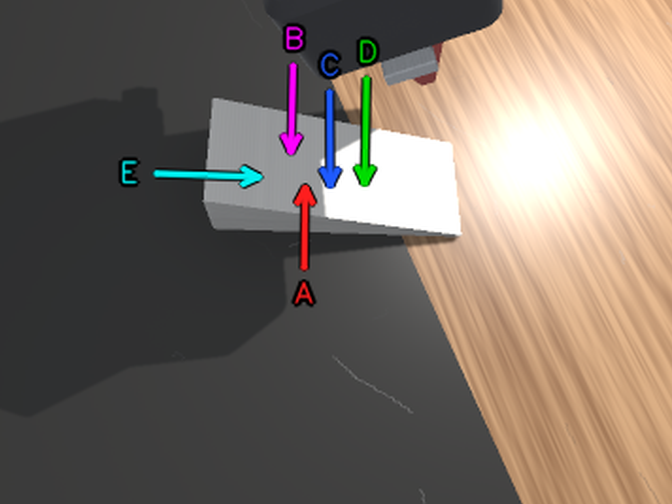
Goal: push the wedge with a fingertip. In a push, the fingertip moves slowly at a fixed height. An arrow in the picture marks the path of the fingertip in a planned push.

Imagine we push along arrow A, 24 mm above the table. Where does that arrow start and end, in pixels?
From [304, 267] to [305, 187]

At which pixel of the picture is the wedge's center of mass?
[303, 174]

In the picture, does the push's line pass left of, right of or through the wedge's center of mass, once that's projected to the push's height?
Through it

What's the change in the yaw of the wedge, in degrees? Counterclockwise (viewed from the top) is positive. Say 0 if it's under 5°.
0
